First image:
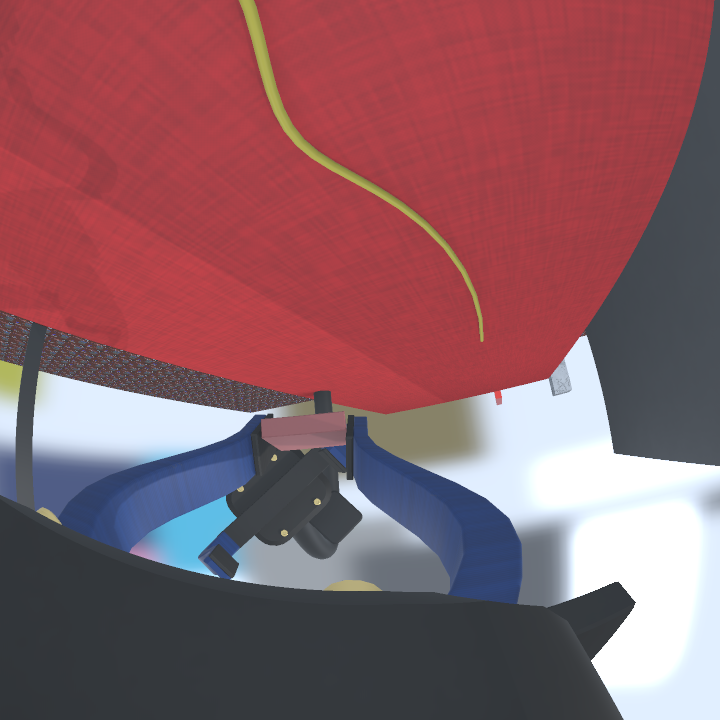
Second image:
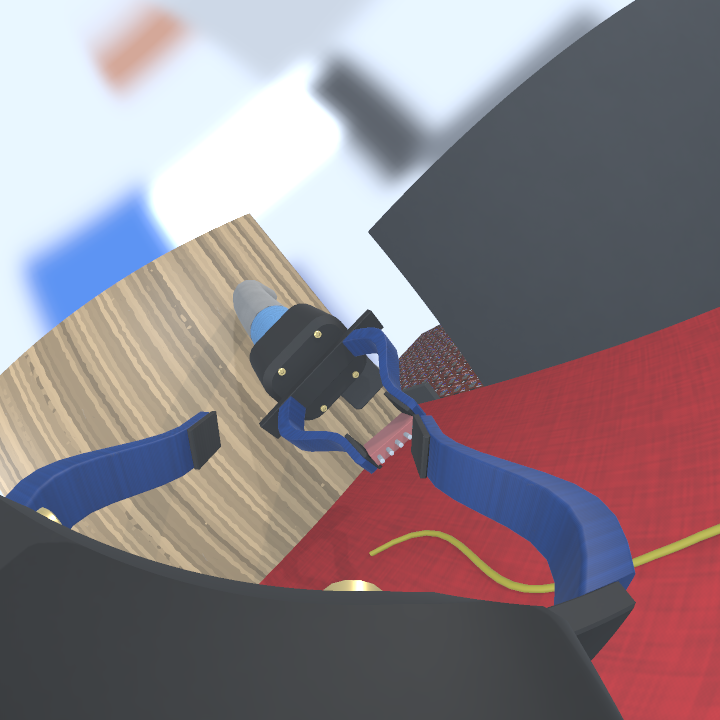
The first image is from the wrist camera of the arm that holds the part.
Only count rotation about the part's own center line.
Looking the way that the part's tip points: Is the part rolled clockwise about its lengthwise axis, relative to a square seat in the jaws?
No
